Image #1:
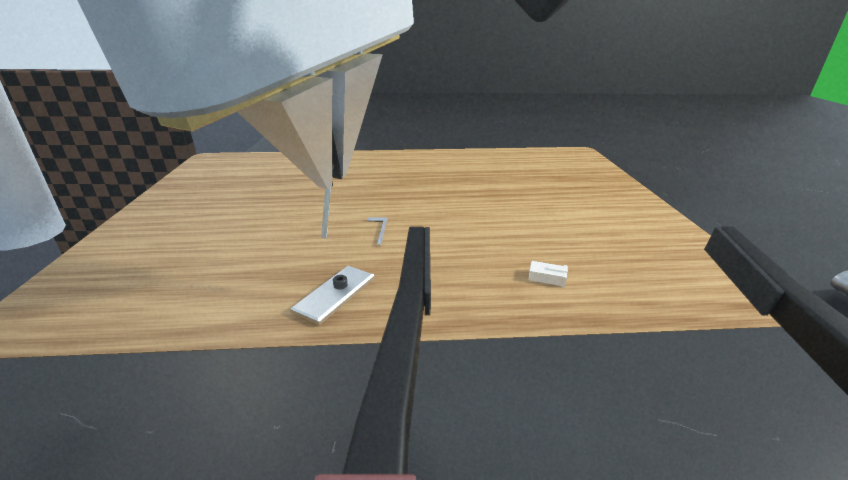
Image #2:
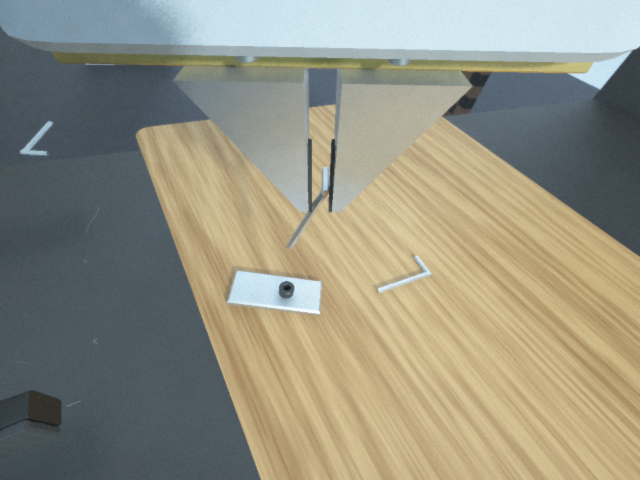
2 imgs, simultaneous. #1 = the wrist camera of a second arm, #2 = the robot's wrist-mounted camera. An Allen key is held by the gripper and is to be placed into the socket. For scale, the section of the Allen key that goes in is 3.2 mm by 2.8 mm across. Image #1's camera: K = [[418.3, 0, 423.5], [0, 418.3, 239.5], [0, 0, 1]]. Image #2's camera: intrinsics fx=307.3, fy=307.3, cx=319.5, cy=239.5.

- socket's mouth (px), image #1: (339, 278)
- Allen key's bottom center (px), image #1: (323, 237)
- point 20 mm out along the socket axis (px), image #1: (336, 247)
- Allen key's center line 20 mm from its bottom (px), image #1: (327, 201)
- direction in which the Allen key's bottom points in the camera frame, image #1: [-0.14, 0.96, 0.25]
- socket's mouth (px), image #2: (286, 287)
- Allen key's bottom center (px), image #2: (288, 246)
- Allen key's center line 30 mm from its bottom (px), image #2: (316, 204)
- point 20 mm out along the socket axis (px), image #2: (290, 264)
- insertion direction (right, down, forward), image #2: [-0.16, 0.65, 0.74]
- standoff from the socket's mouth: 25.2 mm
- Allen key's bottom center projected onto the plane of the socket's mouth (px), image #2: (284, 276)
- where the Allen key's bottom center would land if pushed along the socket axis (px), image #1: (329, 276)

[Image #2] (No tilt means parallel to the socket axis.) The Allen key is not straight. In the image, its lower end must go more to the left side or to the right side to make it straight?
right

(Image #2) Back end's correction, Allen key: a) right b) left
b

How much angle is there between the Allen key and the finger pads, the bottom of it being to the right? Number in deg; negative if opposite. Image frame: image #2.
-25

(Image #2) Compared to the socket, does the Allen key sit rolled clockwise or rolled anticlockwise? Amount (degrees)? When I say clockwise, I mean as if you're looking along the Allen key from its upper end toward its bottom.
Can't tell exactly from this view: probably between 21 degrees clockwise and 24 degrees anticlockwise. I'd look again from closer, or from another side.

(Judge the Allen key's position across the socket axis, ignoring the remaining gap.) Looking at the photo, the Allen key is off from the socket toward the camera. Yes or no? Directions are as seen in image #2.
No

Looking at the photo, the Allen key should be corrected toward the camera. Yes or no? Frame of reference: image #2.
Yes

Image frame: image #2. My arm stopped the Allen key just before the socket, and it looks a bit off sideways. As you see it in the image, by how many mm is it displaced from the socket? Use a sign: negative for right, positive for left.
+1.8 mm

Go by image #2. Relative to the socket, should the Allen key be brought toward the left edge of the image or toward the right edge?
It should be brought toward the right edge.

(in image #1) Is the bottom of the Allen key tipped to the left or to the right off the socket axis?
left

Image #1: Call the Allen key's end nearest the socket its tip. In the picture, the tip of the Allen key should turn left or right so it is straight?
right

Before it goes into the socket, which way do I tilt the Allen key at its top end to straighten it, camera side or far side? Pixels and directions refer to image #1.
Camera side

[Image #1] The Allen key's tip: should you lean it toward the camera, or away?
away

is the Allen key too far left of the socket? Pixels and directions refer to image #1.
yes

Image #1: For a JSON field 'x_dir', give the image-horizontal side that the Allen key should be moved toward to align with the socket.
right
